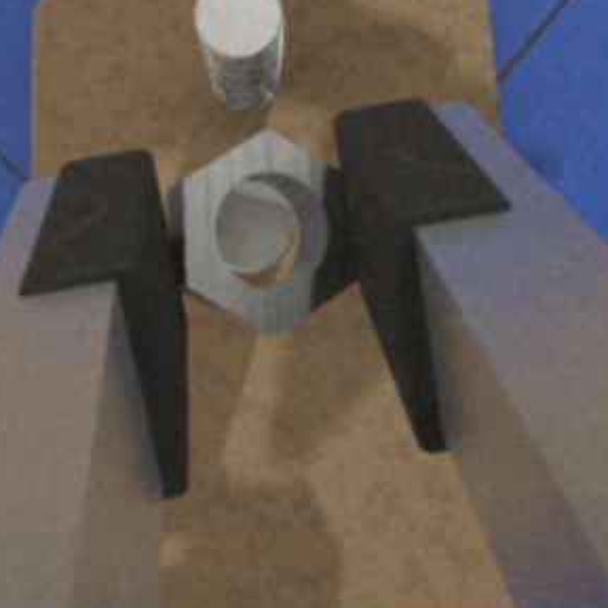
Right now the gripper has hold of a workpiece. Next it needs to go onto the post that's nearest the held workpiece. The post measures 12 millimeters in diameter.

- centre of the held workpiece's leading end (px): x=248, y=234
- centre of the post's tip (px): x=247, y=225
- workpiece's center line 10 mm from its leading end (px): x=271, y=230
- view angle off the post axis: 3 degrees
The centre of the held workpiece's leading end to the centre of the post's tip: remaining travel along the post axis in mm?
Unclear when looking along the axis: roughly 0 to 9 mm. A side view would help.
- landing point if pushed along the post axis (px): x=248, y=236
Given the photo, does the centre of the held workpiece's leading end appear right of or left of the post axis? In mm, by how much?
0.1 mm right
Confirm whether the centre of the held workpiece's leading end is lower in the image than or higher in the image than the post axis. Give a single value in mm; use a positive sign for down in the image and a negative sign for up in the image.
1.4
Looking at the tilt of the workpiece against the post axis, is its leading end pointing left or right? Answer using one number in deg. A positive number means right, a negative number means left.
-16
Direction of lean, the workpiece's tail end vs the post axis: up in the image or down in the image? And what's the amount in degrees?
1 degree up
